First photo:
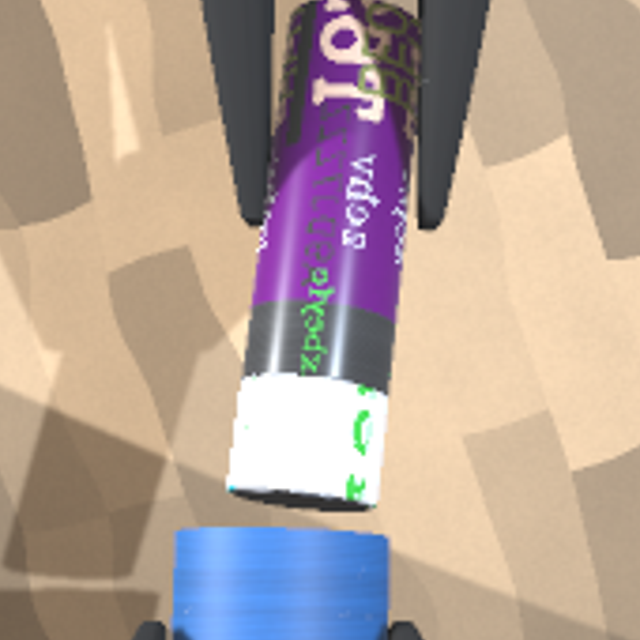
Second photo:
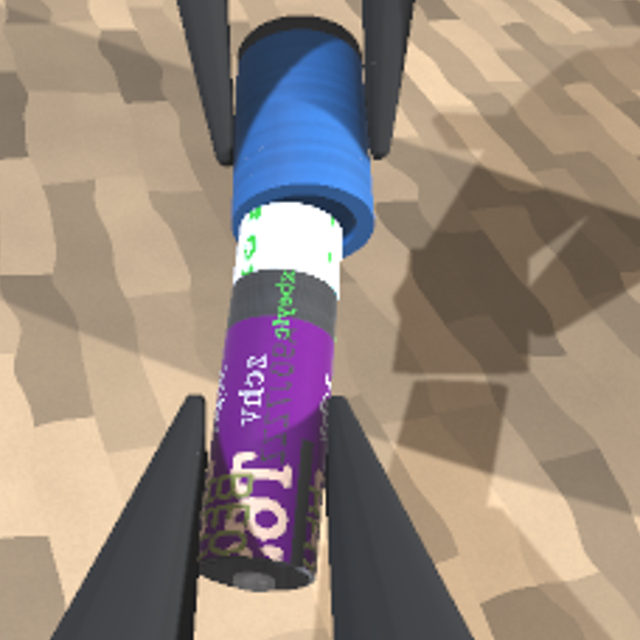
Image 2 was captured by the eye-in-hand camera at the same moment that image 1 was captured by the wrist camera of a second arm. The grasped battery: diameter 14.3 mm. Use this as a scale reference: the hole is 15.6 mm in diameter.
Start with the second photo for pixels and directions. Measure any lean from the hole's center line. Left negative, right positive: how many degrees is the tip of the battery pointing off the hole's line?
5.3°

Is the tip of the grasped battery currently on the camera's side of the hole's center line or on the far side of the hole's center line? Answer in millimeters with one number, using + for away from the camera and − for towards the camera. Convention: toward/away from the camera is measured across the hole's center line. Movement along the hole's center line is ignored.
-3.5

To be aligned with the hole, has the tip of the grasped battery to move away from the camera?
yes

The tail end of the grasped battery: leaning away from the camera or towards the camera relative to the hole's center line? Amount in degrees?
away, 0.8°

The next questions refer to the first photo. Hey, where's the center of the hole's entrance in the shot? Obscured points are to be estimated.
[282, 536]

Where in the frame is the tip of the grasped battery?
[301, 502]

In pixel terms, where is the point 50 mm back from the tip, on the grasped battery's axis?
[357, 24]

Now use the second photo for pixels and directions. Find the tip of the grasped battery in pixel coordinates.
[291, 230]

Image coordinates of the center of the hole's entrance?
[303, 227]

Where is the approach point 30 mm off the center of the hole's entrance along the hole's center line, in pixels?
[306, 414]

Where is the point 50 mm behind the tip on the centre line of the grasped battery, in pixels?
[254, 576]

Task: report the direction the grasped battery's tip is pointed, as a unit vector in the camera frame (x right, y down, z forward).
[0.10, -0.72, 0.69]

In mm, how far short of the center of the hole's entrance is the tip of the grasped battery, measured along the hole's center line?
3.0 mm

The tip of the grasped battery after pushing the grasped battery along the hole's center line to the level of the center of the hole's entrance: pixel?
[291, 213]

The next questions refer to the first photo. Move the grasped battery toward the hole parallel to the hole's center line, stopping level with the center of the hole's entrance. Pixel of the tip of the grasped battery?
[300, 534]
